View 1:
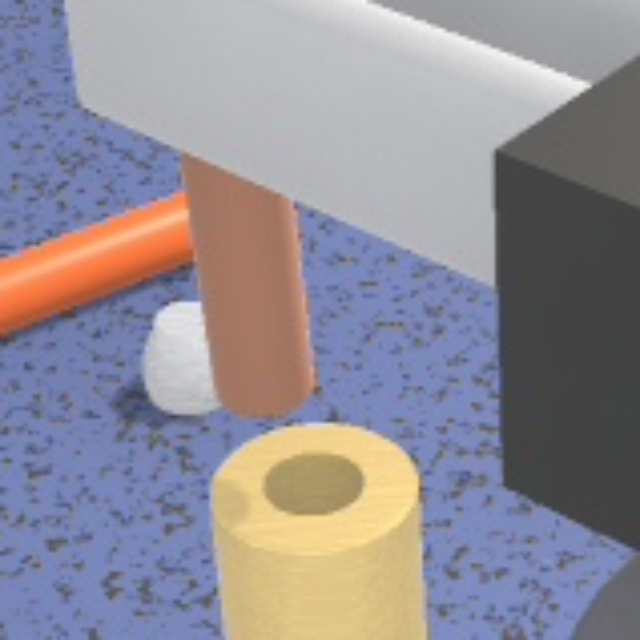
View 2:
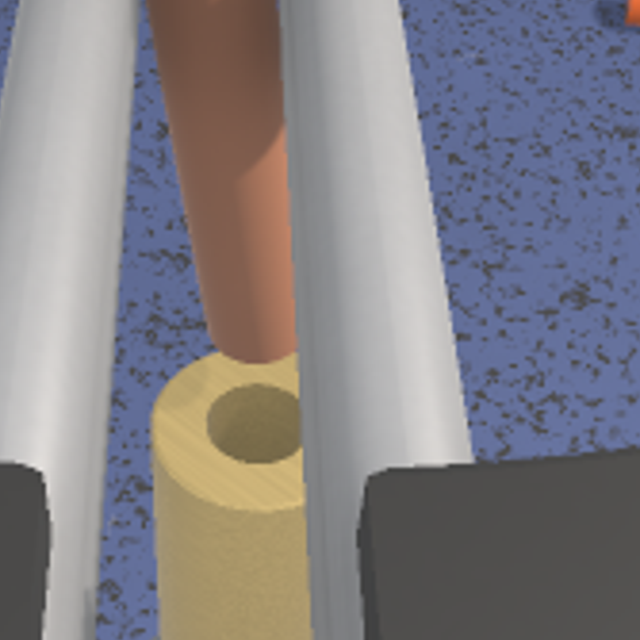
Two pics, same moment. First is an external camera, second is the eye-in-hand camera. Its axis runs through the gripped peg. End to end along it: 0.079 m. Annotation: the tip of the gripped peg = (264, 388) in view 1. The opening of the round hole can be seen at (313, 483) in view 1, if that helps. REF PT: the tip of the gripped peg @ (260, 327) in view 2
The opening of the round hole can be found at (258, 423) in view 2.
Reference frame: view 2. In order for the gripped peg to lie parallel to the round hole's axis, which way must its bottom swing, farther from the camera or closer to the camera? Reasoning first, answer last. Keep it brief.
If it were straight, the gripped peg would be seen about 37° from end-on
It's seen about 33° from end-on
Its upper end leans 37 - 33 = 4° closer to the camera, so its bottom points farther from the camera
Final answer: Closer
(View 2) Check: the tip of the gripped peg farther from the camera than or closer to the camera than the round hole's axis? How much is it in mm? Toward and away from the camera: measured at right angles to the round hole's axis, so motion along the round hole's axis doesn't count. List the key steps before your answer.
View 2: bottom at (260, 327), round hole at (258, 423)
View 1: bottom at (264, 388), round hole at (313, 483)
Let g be the gap along the axis, d the offset away from view 2's camera, and s the offset to the right in view 2
s ≈ -0.3 mm
In view 2 it looks 9.0 mm out along the axis: 0.55 g + 0.84 d = 9.0
In view 1 it looks 8.9 mm out along the axis: 0.78 g + 0.47 d + 0.41 s = 8.9
Solving: g = 8.4 mm, d = 5.2 mm
Final answer: 5.2 mm farther
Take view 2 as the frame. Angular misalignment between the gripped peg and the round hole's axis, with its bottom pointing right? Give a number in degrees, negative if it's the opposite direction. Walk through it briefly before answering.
Bottom at (260, 327)
30 mm back along its center line: (228, 113)
If it were straight, that would be at (271, 93)
The difference has a component of 41.8 px left
At about 13.49 px/mm, that's 41.8 / 13.49 = 3.1 mm
Its upper end leans asin(3.1 / 30) = 6° that way, so its bottom points right
Final answer: +6
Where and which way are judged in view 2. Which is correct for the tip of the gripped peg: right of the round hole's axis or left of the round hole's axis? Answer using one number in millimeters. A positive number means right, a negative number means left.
-0.3
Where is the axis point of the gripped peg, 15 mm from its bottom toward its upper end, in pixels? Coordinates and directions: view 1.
(247, 261)
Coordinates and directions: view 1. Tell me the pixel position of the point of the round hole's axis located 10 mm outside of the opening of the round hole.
(306, 394)
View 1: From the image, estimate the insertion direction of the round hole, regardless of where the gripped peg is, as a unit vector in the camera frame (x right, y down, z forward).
[0.04, 0.81, 0.58]
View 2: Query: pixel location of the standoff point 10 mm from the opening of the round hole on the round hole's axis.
(261, 362)
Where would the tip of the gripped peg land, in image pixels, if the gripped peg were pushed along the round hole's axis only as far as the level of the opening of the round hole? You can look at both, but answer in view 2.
(257, 378)
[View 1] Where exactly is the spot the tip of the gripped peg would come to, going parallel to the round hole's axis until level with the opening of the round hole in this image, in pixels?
(271, 462)
